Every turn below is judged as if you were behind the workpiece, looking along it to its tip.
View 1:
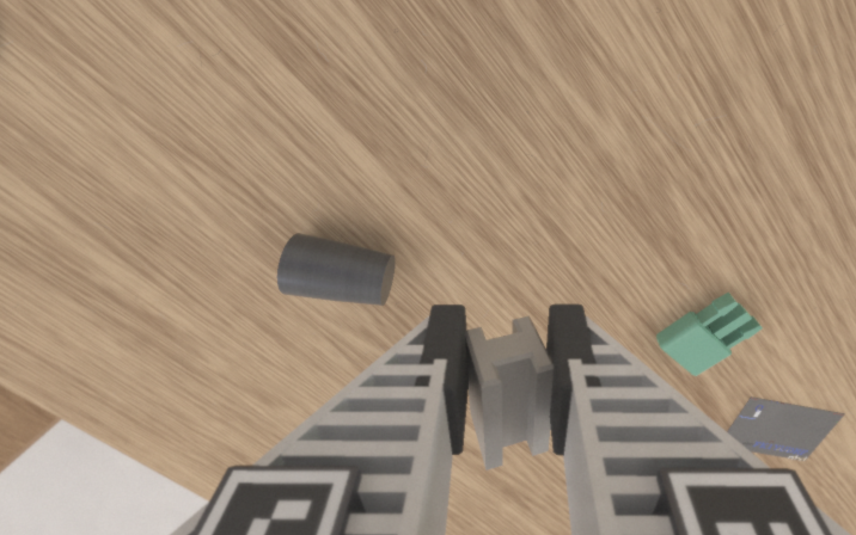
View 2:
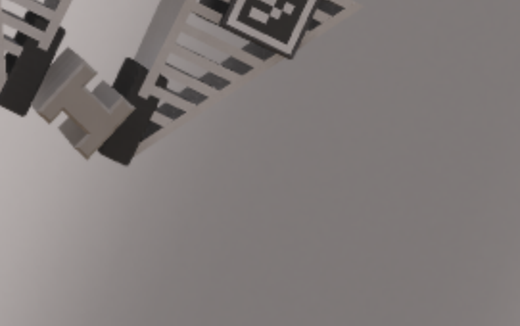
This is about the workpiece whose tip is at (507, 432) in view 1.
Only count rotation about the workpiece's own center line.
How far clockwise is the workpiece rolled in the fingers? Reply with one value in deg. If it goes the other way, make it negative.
-18
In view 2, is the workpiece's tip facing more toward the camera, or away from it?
toward
